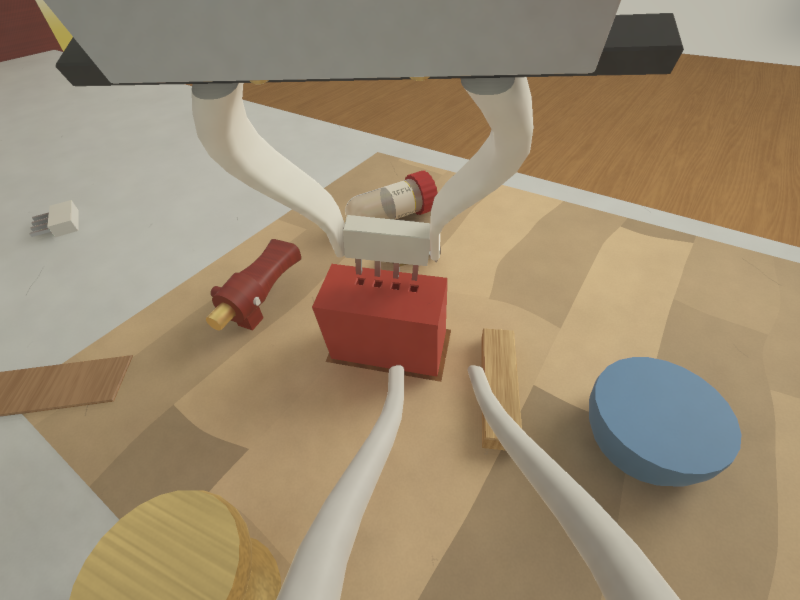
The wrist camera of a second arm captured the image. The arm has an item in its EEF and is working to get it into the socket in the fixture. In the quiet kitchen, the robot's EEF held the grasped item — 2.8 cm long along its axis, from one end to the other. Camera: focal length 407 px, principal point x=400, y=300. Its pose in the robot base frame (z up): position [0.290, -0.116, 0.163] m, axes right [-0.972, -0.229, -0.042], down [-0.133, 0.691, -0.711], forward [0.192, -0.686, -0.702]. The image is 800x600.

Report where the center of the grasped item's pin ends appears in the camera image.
x=386, y=275
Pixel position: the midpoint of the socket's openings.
x=386, y=284
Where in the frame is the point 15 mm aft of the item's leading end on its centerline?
x=387, y=250
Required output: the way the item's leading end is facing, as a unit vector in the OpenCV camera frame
[-0.04, 0.63, 0.78]
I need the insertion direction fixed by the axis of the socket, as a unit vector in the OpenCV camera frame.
[0.07, 0.63, 0.77]
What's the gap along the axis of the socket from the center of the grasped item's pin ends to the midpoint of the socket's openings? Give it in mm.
3.6 mm
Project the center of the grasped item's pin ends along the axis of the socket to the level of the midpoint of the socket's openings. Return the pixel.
x=387, y=281
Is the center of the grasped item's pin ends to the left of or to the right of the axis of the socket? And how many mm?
right, 0.6 mm
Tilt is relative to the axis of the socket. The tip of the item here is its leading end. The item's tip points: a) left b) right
a
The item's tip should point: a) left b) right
b
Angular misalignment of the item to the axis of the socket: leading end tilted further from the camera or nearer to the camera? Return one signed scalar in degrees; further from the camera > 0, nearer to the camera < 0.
1
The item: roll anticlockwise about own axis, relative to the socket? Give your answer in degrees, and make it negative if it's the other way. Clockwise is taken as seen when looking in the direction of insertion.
7
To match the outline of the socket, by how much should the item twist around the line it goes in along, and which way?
Clockwise, 7°.
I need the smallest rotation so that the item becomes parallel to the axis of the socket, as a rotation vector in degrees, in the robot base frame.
[-1, 6, -1]
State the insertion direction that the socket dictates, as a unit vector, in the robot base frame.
[0.00, -0.11, -0.99]
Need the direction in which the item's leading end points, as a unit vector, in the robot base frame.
[0.11, -0.09, -0.99]
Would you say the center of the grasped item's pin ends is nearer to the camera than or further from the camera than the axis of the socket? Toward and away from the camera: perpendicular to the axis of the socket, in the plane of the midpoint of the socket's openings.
further
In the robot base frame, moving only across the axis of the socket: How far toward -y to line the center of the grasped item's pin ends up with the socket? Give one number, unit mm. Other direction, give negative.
-2.1
